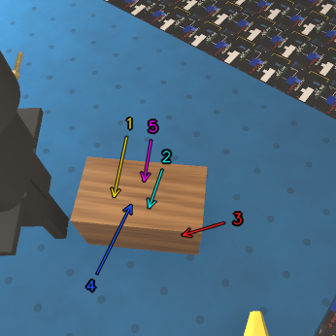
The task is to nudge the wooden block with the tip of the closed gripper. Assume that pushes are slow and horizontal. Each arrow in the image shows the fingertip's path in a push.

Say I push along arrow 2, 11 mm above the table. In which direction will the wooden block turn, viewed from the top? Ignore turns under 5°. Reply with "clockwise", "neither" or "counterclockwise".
neither
